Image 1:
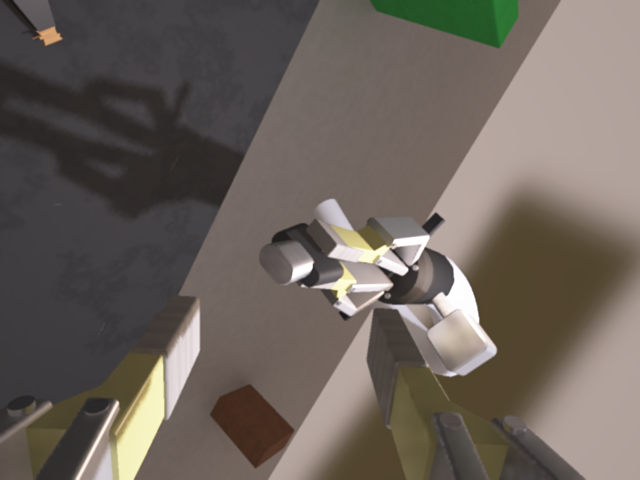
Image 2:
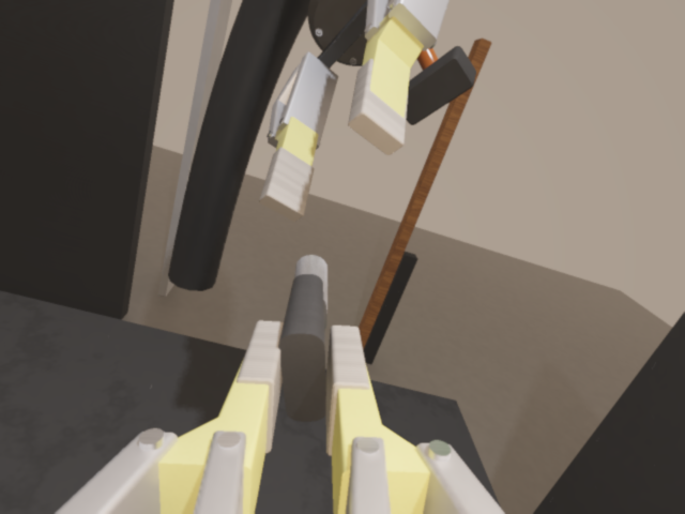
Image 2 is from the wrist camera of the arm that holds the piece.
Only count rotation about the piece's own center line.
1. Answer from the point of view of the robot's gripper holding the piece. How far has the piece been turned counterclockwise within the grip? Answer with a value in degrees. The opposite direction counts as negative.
+6
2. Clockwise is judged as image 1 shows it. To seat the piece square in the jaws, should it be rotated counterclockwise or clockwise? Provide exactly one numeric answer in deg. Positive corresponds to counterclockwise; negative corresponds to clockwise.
+6
